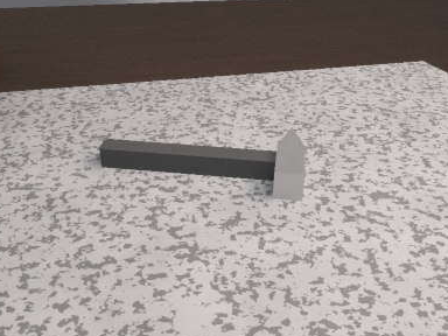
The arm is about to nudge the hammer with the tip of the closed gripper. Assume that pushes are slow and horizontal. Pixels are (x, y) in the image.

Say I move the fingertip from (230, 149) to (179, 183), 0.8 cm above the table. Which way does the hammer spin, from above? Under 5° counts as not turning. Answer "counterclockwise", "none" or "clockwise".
counterclockwise
